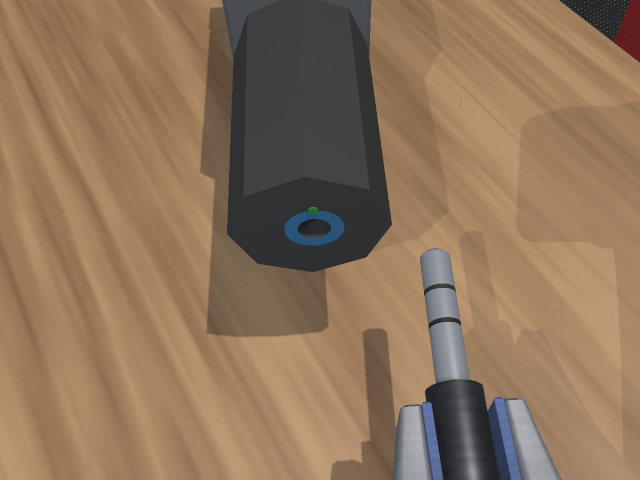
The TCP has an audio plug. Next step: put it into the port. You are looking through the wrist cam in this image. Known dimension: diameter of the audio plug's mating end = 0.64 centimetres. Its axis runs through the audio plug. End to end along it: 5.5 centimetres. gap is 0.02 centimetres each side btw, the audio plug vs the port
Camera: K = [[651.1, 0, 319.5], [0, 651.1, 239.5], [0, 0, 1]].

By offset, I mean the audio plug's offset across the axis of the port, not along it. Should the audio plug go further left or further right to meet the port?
left
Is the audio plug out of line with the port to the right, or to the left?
right
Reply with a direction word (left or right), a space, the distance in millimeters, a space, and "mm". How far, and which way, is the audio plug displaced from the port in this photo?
right 23.6 mm
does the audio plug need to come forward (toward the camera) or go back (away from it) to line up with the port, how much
forward, 14.0 mm
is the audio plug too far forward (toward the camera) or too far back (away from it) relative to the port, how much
too far back, 14.0 mm
